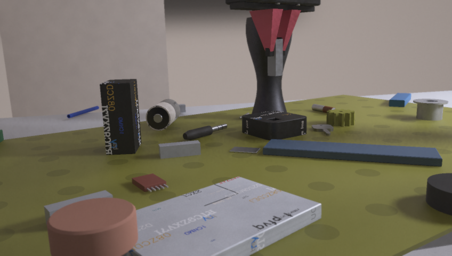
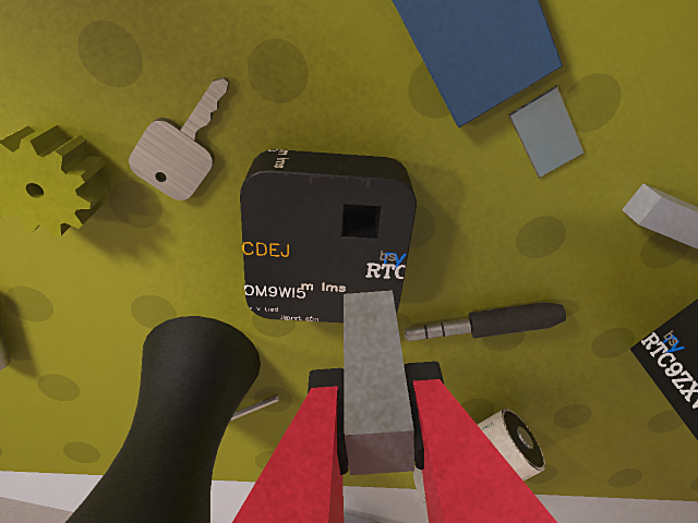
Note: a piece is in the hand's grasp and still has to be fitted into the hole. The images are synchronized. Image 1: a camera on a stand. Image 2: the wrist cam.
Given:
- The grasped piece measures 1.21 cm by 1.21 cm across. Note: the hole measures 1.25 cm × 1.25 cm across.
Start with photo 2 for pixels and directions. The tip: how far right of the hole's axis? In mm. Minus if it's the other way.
0.3
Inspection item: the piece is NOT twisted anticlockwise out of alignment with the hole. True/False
False
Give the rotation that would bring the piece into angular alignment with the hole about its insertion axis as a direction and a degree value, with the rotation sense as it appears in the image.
clockwise 9.3 deg
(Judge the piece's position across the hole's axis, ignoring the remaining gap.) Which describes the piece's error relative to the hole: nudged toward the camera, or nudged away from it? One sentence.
It's nudged toward the camera.
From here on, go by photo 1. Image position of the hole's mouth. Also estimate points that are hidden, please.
[274, 119]
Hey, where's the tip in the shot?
[275, 75]
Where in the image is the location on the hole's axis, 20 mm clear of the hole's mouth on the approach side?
[274, 102]
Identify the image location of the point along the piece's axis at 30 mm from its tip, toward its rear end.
[275, 48]
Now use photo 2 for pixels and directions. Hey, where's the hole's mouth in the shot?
[361, 222]
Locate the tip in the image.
[369, 311]
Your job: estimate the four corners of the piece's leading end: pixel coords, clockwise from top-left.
[343, 294], [392, 290], [393, 327], [347, 330]
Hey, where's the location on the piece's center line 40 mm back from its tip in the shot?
[380, 452]
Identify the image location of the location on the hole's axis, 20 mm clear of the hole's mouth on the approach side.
[363, 253]
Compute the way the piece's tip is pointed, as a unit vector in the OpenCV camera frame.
[-0.01, -0.55, 0.83]
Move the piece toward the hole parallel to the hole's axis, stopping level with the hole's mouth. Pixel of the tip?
[362, 217]
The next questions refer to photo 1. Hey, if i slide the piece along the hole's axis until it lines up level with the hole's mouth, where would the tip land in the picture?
[275, 119]
